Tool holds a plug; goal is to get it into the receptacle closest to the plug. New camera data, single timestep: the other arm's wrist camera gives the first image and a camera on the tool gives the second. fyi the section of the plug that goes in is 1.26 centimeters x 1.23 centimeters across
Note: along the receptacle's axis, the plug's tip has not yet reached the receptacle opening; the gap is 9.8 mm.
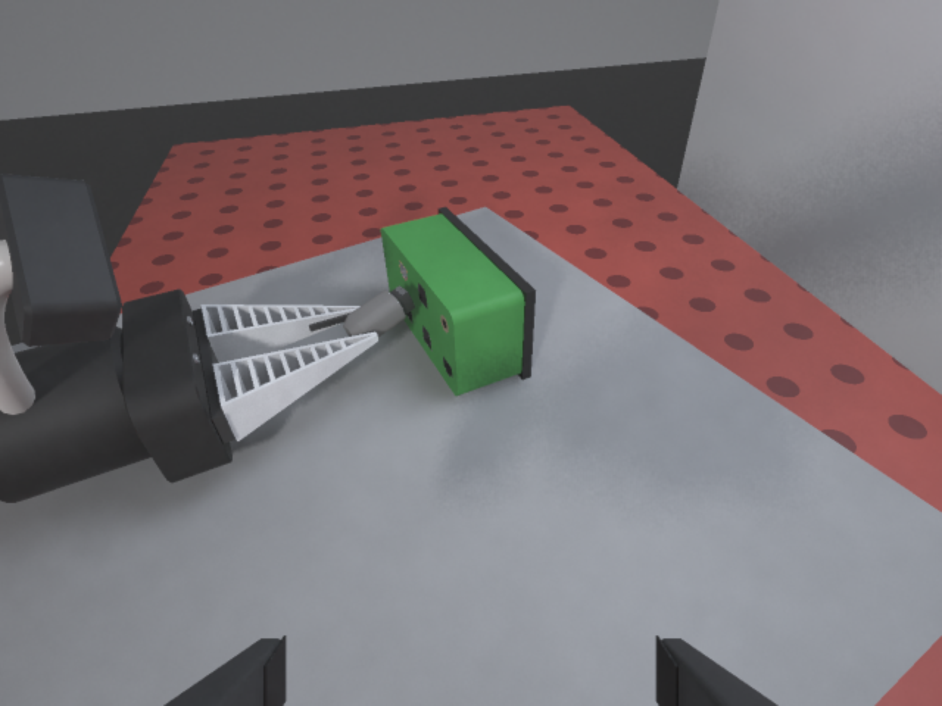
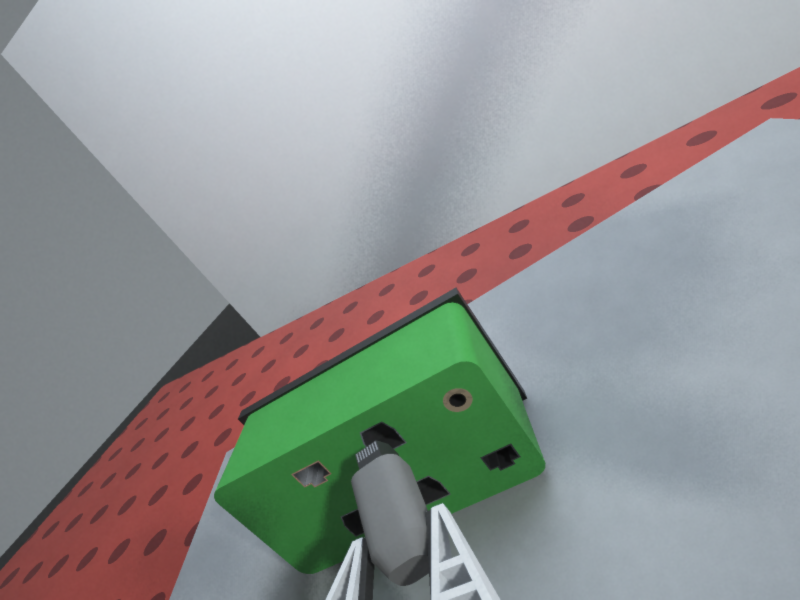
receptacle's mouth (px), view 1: (422, 295)
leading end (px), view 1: (406, 295)
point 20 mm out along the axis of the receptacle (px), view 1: (391, 304)
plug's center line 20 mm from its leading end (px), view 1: (380, 314)
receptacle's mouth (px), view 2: (381, 438)
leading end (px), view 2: (374, 454)
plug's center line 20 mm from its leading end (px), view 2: (390, 503)
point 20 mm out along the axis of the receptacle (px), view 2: (378, 481)
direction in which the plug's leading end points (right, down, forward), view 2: [-0.30, -0.50, 0.81]
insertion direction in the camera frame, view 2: [0.00, -0.44, 0.90]
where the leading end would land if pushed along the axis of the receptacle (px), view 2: (376, 435)
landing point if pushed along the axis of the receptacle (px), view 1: (421, 291)
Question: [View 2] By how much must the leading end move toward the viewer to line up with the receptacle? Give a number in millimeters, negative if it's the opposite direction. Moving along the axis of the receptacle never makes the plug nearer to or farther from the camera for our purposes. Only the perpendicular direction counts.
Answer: -2
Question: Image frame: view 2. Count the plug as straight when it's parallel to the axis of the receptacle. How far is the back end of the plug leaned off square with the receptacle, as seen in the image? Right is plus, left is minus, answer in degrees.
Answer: 18°
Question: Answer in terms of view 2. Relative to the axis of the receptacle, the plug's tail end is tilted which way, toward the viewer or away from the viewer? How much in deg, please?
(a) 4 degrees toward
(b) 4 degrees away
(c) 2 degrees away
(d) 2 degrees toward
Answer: b
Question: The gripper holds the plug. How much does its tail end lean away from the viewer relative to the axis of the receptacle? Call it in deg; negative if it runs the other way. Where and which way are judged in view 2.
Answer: 4
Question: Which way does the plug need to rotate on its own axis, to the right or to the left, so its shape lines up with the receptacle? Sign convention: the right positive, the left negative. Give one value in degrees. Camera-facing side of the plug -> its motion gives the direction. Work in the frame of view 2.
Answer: -1
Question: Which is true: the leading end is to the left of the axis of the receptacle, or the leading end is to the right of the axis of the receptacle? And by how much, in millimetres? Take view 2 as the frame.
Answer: 2 mm left
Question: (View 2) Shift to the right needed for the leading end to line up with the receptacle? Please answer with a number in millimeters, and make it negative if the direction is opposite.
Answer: 2
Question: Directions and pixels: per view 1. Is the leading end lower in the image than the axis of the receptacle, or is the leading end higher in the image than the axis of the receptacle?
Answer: higher
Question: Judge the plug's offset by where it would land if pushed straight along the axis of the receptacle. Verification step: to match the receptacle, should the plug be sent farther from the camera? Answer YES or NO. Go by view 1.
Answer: YES
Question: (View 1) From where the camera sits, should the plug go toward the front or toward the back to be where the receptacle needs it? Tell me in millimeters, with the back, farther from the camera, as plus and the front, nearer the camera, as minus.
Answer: +1 mm
